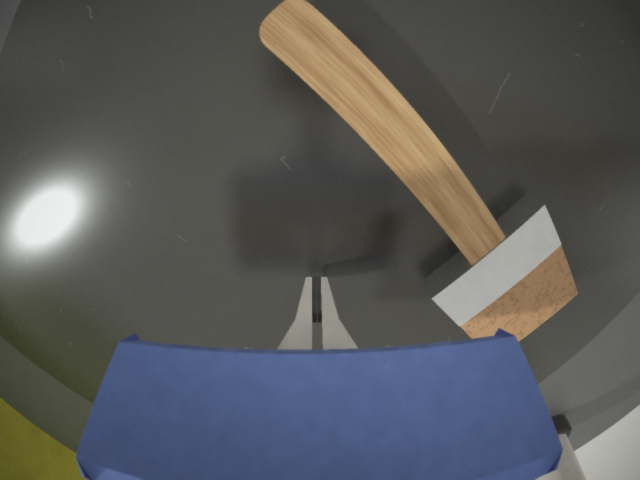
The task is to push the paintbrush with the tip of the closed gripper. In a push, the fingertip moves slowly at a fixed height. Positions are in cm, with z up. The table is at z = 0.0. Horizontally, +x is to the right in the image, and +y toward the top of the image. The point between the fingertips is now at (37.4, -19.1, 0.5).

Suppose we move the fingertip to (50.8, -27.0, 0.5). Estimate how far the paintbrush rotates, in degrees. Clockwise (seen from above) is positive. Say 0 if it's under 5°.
0

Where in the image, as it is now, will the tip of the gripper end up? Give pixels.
(520, 367)
